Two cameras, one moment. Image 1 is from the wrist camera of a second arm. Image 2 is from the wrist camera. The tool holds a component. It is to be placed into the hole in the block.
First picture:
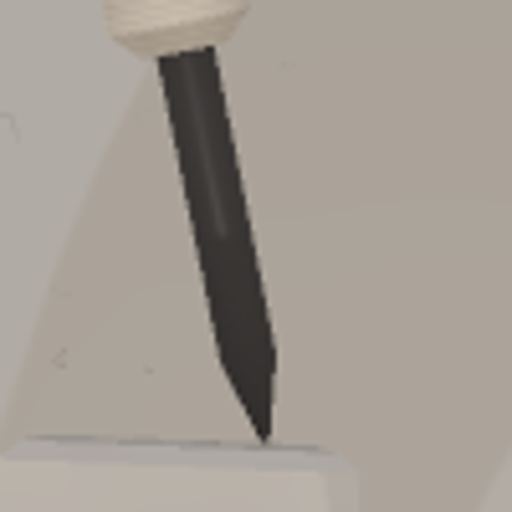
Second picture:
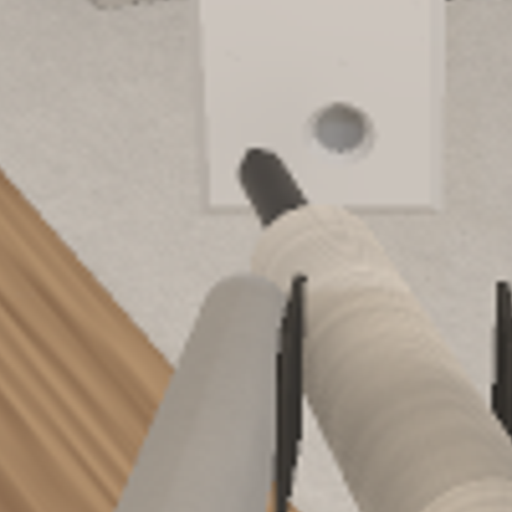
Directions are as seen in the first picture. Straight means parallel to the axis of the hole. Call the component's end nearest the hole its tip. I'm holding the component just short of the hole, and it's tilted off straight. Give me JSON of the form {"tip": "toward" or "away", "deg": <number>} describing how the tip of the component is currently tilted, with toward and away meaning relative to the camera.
{"tip": "away", "deg": 12.0}
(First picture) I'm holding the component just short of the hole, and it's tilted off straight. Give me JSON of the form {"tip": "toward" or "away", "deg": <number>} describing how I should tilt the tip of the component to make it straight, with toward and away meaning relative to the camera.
{"tip": "toward", "deg": 12.0}
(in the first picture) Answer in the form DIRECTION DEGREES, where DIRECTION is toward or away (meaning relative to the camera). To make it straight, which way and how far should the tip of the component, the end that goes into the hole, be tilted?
toward 12.0
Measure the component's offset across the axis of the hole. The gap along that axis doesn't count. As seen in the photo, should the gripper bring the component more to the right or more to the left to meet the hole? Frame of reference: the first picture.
It should bring it more to the left.
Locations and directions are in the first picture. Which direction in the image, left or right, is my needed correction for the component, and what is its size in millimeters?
Left, 8.5 mm
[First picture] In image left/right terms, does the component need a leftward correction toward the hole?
Yes
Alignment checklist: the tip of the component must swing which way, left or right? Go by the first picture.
left
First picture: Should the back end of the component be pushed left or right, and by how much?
Right, 14.0°
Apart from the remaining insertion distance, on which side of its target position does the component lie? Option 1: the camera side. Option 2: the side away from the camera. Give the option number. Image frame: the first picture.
2
